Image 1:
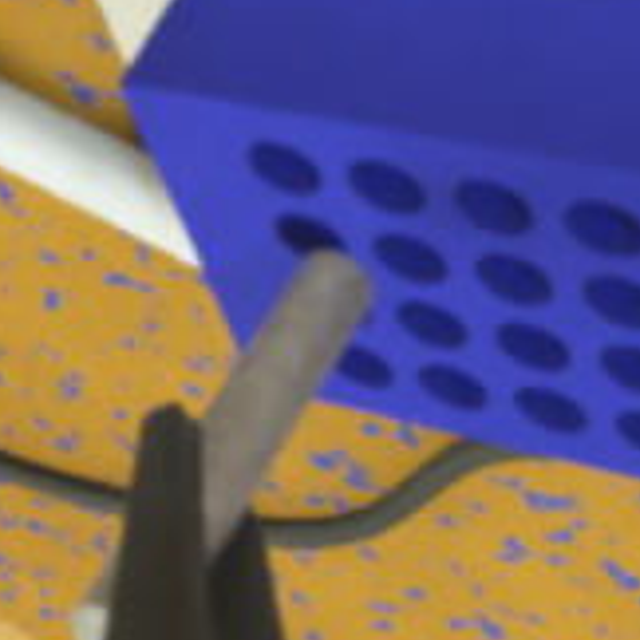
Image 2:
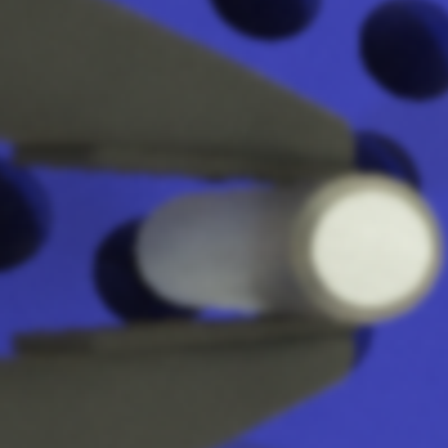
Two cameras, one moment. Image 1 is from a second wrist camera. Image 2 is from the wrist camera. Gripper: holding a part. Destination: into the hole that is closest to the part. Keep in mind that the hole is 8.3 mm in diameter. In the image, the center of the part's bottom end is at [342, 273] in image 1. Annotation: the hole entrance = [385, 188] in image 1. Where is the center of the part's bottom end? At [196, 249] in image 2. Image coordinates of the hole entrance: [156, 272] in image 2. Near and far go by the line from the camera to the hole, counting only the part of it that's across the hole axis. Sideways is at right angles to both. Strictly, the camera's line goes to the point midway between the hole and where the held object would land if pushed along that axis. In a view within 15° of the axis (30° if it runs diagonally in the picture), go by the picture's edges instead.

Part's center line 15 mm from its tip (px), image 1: [270, 387]
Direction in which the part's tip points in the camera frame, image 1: [0.44, -0.56, 0.70]
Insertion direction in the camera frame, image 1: [0.40, -0.68, 0.61]
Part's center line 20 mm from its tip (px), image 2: [265, 249]
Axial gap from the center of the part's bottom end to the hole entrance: 11 mm
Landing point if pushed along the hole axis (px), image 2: [158, 272]
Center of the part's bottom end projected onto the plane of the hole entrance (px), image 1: [384, 188]
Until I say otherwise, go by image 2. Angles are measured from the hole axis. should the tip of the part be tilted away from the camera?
no
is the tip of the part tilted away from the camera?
yes
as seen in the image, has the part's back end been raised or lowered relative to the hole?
it's been lowered.
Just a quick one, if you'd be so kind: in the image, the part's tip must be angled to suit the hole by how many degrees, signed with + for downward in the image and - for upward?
+6°
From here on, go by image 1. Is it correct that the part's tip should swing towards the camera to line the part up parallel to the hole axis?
Yes
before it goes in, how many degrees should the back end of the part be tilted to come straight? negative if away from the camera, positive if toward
-8°
